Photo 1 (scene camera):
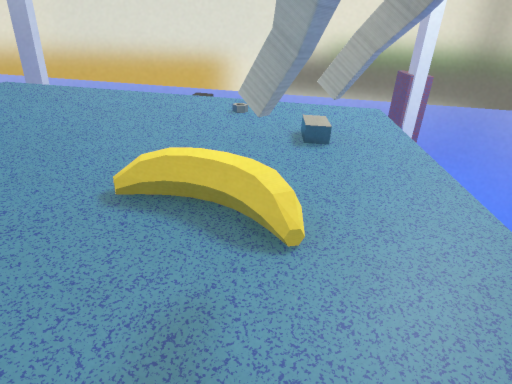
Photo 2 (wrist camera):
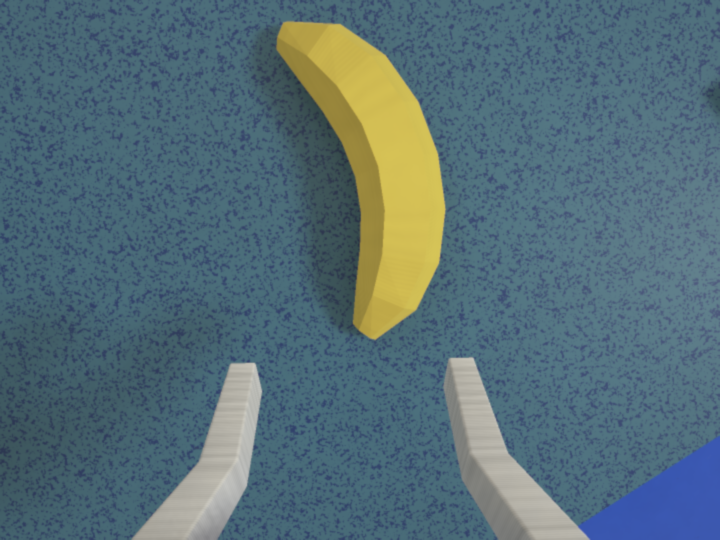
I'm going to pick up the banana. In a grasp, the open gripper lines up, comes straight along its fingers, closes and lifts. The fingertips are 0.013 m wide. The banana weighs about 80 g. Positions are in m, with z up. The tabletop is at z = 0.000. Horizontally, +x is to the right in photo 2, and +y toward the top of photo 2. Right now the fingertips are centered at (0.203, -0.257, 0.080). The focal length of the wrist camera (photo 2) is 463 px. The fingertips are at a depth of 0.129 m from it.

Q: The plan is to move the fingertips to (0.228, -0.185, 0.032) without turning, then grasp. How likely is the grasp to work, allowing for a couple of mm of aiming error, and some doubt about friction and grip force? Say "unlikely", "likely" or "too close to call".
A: too close to call

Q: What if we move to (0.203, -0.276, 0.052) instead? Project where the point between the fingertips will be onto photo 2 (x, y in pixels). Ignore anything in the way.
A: (352, 403)

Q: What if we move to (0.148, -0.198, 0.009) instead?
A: (218, 183)

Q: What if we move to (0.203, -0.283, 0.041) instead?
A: (352, 409)

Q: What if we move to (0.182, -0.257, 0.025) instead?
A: (299, 332)

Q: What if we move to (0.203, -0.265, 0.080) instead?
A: (352, 402)

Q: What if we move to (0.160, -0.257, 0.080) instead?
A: (196, 376)

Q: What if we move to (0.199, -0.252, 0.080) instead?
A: (339, 358)

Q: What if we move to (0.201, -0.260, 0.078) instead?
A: (345, 384)
